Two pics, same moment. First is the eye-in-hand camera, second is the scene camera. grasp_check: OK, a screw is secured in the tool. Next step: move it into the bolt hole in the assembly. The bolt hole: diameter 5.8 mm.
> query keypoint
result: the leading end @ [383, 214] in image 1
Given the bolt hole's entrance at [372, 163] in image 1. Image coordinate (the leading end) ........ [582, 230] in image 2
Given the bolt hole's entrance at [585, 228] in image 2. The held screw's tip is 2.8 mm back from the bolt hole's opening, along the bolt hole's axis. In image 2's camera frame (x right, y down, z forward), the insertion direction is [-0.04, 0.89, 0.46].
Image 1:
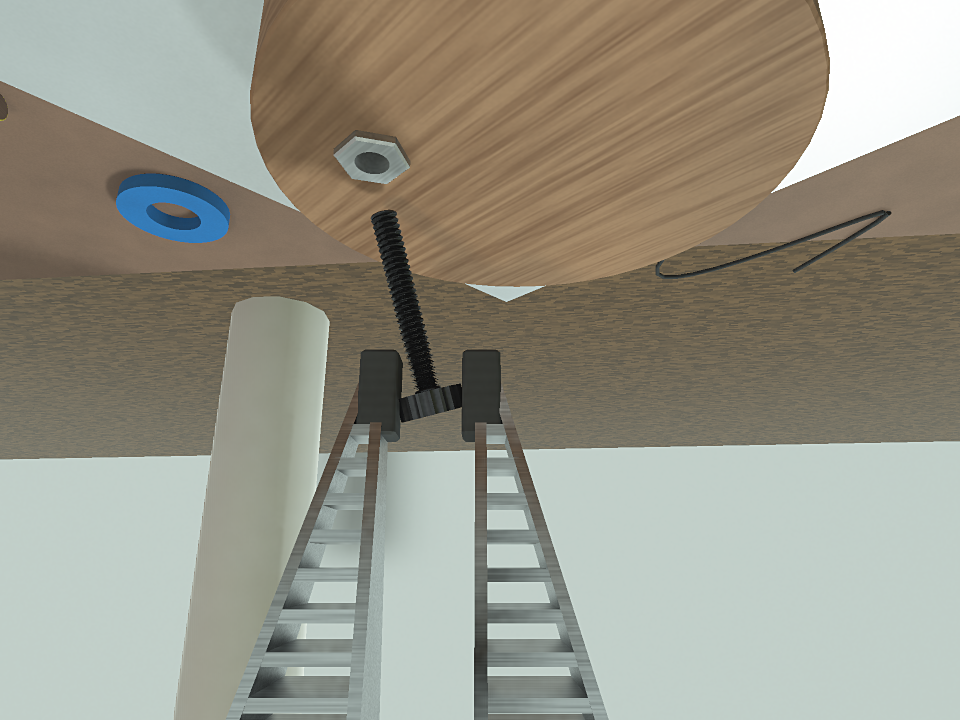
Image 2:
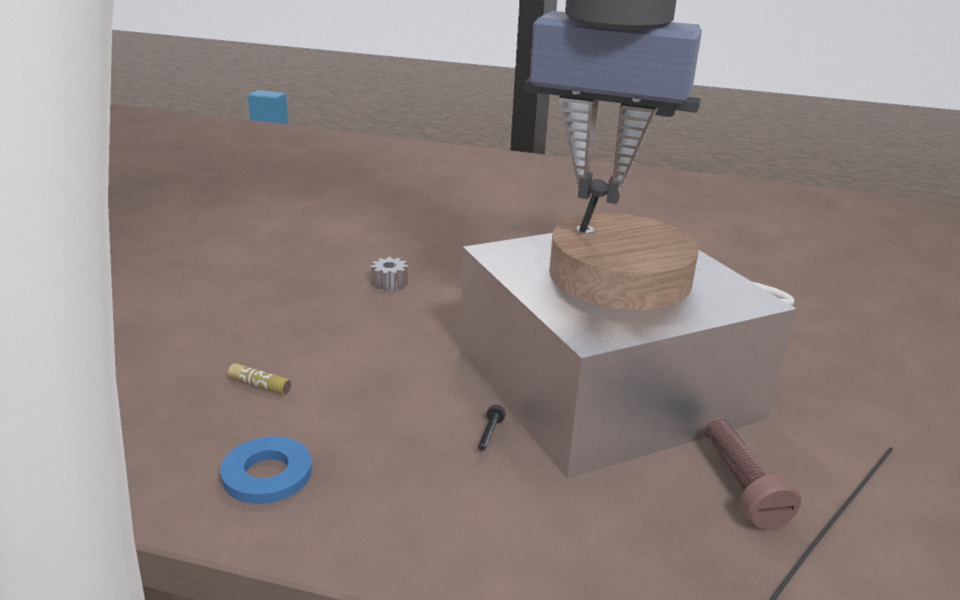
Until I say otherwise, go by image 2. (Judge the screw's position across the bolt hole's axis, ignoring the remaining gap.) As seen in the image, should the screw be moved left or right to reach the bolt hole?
Right

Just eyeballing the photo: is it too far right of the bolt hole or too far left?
It's too far left.

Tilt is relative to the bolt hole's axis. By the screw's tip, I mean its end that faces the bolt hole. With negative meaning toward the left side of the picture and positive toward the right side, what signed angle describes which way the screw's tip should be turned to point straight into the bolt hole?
+11°

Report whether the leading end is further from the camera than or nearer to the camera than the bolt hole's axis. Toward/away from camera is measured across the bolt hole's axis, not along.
nearer

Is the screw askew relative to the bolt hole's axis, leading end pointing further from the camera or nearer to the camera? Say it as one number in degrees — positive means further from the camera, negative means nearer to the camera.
18

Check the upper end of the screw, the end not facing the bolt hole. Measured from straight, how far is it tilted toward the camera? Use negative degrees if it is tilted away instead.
18°
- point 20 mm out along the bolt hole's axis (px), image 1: [364, 270]
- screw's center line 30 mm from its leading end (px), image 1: [423, 373]
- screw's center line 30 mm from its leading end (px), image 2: [596, 194]
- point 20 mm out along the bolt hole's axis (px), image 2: [588, 199]
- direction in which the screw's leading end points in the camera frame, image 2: [-0.18, 0.67, 0.72]
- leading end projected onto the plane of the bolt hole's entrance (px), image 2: [581, 234]
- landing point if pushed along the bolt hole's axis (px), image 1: [384, 201]

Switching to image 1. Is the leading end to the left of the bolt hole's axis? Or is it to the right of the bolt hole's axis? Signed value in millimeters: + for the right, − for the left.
2.5

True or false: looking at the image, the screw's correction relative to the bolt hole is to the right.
False
